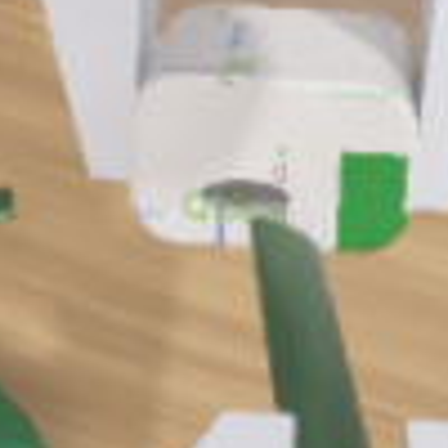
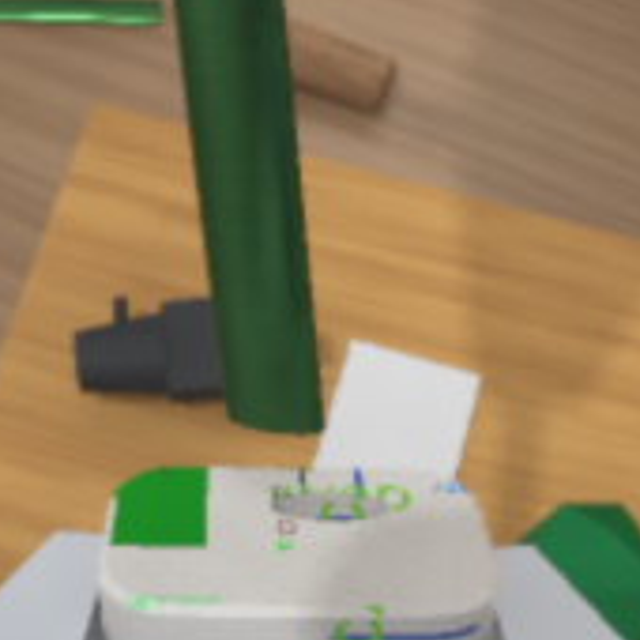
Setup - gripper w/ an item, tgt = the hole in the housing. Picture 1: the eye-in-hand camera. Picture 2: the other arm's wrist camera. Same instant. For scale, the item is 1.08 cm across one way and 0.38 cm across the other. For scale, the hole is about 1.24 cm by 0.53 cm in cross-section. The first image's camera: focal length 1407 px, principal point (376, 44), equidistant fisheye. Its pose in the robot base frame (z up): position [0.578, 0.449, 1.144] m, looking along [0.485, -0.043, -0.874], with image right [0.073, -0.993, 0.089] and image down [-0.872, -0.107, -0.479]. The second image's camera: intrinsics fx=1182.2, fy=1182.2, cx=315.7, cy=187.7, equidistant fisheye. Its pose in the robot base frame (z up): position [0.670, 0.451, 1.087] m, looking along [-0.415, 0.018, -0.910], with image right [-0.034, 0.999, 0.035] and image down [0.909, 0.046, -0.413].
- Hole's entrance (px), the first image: (245, 197)
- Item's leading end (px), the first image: (284, 237)
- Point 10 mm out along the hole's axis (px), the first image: (239, 228)
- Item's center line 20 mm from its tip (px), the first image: (298, 309)
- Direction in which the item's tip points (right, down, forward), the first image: [-0.14, -0.30, 0.94]
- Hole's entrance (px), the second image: (330, 506)
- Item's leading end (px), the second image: (275, 423)
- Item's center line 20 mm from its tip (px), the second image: (253, 238)
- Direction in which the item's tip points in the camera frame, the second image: [0.09, 0.94, 0.34]
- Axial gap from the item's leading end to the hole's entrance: 9.1 mm
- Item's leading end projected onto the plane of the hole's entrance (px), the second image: (272, 498)
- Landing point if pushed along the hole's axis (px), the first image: (287, 208)

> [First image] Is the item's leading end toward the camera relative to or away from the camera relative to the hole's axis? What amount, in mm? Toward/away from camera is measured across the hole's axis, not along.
0.7 mm away

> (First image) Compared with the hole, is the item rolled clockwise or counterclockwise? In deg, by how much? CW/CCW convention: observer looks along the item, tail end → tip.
27° clockwise

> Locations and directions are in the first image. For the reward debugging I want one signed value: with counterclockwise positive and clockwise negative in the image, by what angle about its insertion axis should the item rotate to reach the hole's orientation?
27°

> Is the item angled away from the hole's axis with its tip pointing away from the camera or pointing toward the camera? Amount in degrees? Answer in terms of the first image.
2° away
